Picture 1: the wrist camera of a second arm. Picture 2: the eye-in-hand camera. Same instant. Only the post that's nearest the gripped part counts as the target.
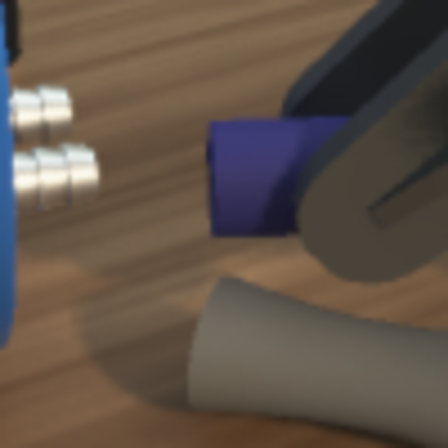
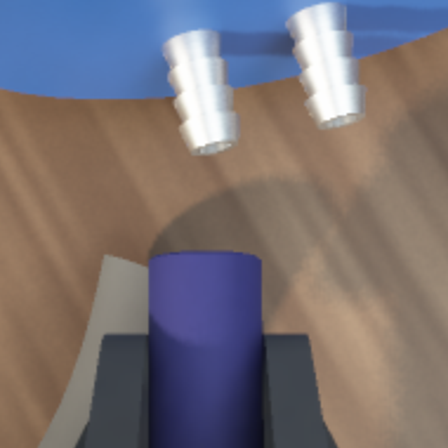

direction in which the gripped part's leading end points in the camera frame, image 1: [-1.00, 0.03, -0.03]
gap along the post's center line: 12.5 mm
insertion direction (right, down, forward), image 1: [-0.97, 0.14, -0.20]
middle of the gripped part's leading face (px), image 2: (204, 259)
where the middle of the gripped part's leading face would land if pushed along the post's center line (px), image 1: (100, 193)
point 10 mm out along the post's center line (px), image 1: (179, 162)
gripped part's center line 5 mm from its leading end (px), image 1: (254, 178)
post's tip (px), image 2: (214, 148)
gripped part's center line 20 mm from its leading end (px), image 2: (205, 434)
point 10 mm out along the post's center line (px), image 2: (232, 230)
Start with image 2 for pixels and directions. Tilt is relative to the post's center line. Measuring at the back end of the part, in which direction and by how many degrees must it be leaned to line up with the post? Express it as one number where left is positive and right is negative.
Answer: -12°
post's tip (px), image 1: (92, 173)
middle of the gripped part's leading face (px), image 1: (210, 179)
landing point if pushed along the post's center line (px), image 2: (182, 155)
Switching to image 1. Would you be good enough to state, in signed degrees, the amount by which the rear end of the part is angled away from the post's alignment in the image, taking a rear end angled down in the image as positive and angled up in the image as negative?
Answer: +5°
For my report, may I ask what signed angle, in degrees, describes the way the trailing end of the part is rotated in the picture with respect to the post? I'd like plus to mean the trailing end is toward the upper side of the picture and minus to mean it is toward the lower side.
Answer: -5°
